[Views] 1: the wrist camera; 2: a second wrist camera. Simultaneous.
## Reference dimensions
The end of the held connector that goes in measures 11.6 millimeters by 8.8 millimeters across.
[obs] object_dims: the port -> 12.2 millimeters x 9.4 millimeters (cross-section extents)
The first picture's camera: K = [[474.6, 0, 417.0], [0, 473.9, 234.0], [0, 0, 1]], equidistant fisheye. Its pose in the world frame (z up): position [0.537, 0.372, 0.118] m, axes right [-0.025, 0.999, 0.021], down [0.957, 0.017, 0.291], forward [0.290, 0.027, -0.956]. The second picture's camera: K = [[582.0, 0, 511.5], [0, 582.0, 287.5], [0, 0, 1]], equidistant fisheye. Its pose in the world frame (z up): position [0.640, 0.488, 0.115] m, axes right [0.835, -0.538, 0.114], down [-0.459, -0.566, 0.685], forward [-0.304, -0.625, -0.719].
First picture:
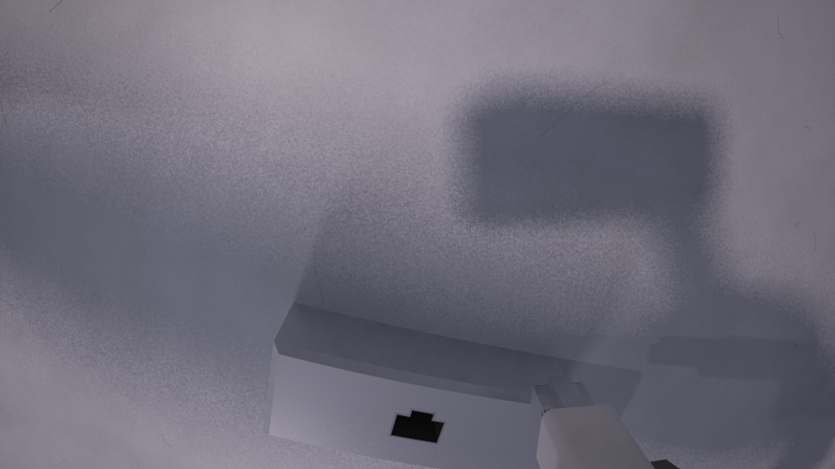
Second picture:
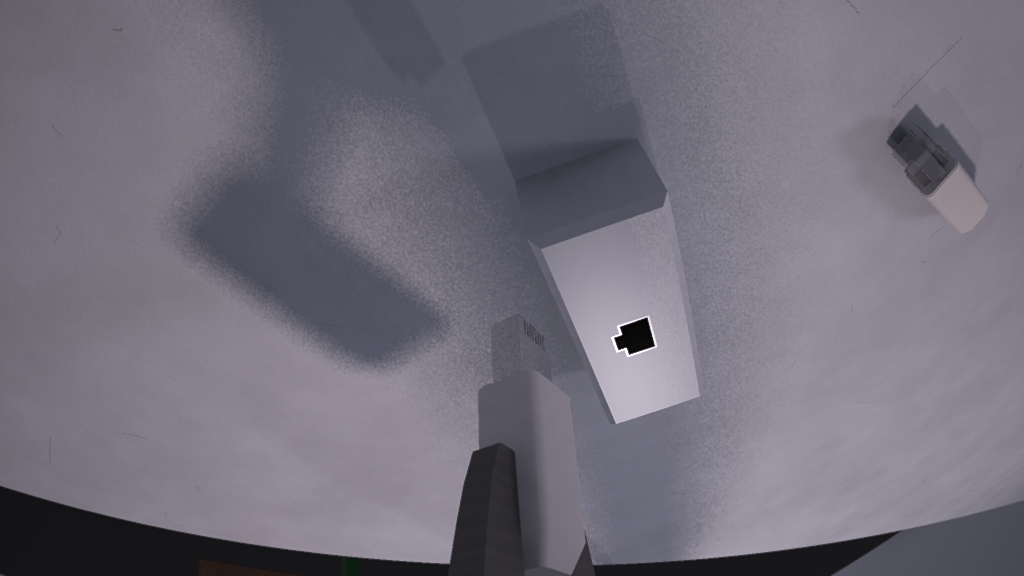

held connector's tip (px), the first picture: [555, 395]
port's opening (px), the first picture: [417, 429]
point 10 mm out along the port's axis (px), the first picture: [418, 455]
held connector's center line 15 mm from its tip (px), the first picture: [574, 432]
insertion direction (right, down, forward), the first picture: [-0.02, -0.29, 0.96]
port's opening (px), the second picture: [637, 336]
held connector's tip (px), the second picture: [520, 332]
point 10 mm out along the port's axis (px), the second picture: [648, 367]
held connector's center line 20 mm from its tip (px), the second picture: [525, 416]
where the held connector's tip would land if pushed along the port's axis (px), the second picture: [514, 299]
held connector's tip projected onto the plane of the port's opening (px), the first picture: [545, 372]

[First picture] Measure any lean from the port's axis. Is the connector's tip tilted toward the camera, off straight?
No.

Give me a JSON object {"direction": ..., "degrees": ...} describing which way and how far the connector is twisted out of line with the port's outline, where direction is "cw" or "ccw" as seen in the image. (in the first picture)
{"direction": "ccw", "degrees": 15}

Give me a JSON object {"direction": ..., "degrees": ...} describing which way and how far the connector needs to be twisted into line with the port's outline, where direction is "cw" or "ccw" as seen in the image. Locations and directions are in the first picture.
{"direction": "cw", "degrees": 15}

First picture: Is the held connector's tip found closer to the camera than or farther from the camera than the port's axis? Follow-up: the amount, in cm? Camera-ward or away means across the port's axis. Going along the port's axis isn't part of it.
0.8 cm closer

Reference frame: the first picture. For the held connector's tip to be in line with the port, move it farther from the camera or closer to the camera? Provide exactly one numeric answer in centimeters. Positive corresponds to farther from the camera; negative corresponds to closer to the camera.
0.8
